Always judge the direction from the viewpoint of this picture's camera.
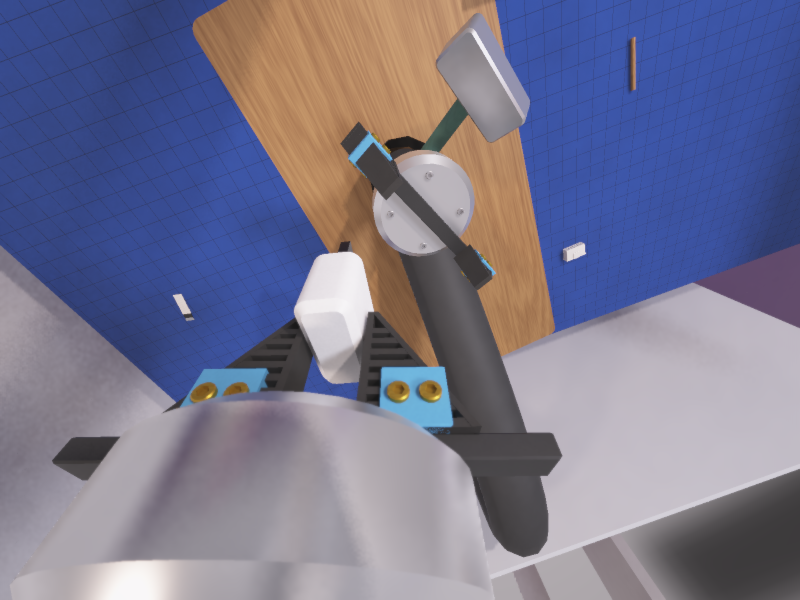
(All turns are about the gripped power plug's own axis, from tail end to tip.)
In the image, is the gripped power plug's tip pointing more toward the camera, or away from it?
Away
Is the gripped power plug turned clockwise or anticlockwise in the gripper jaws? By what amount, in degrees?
Anticlockwise, 6°
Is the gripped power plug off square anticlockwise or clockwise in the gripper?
Anticlockwise
